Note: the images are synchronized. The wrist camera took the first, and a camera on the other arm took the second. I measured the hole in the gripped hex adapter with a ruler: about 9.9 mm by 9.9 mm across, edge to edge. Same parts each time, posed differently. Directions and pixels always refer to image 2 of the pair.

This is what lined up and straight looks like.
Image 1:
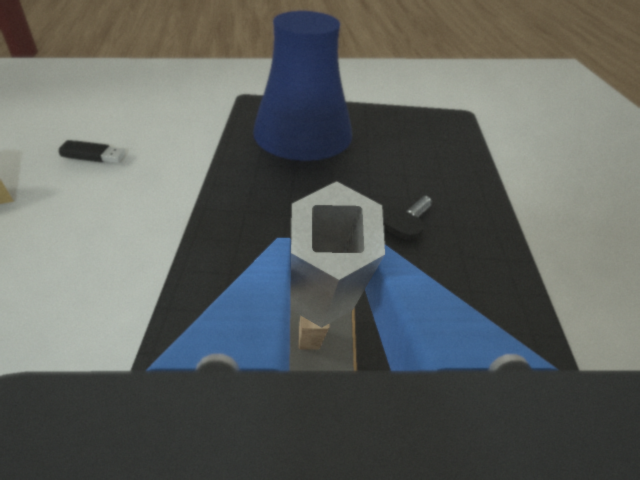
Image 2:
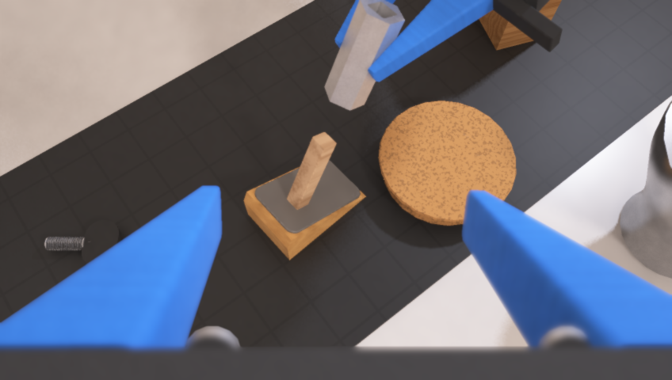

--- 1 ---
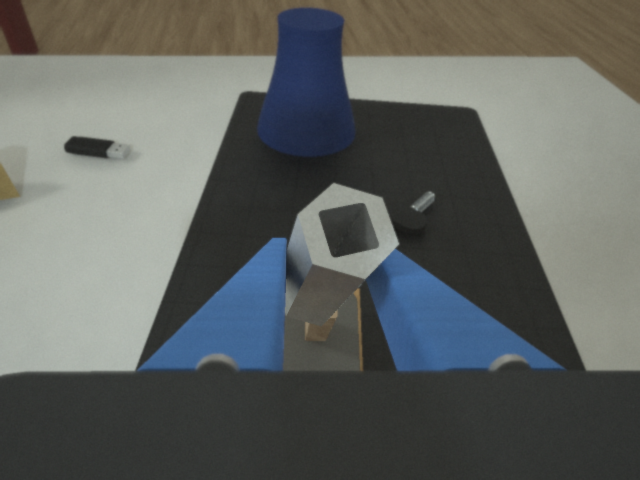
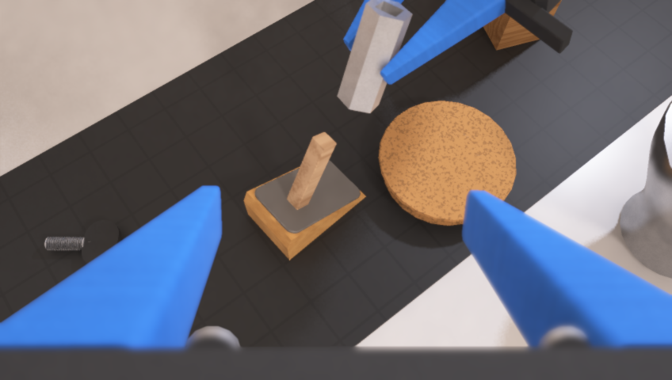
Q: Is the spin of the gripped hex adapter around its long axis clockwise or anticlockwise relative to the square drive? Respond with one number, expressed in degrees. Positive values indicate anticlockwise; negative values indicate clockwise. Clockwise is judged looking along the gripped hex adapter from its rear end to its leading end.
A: 16

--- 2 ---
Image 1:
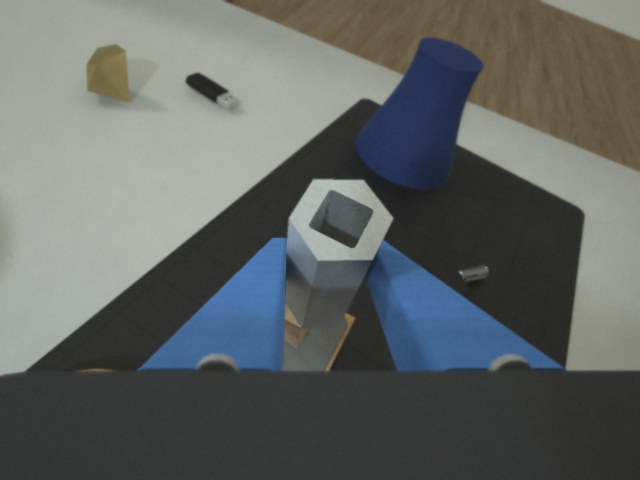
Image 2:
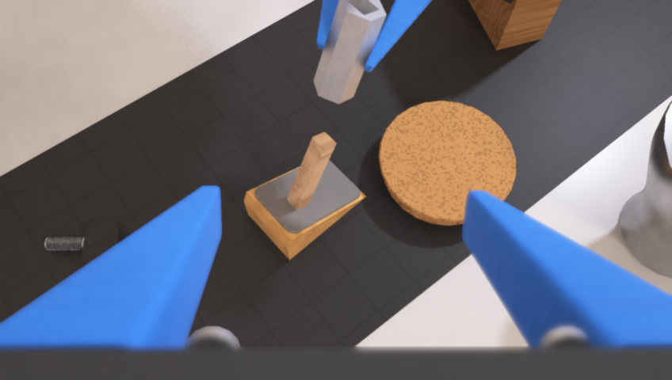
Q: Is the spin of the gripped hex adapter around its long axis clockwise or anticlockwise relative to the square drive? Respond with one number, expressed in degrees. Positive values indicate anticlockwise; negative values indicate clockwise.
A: 1

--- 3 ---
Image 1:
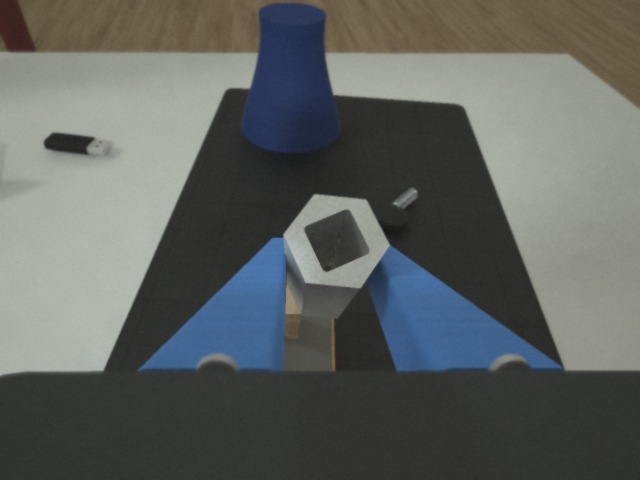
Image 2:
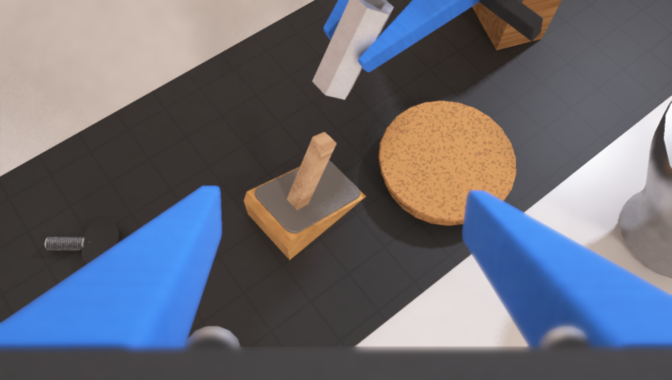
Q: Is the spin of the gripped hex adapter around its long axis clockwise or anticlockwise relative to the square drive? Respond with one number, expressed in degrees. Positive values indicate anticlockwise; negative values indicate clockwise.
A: 25
